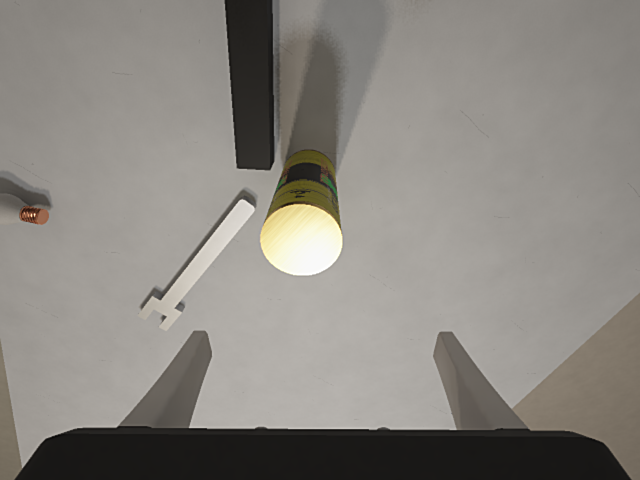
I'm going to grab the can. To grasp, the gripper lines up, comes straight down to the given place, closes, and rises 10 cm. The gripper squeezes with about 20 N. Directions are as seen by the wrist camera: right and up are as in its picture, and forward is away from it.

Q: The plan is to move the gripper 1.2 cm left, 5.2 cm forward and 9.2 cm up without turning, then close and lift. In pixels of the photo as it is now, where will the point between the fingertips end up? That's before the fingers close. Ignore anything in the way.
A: (302, 168)

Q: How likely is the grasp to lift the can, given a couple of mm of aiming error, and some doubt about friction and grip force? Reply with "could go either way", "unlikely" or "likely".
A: unlikely

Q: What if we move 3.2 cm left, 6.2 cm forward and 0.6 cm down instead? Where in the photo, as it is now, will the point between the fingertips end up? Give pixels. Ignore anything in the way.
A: (272, 322)

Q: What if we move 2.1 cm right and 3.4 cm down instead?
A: (368, 419)
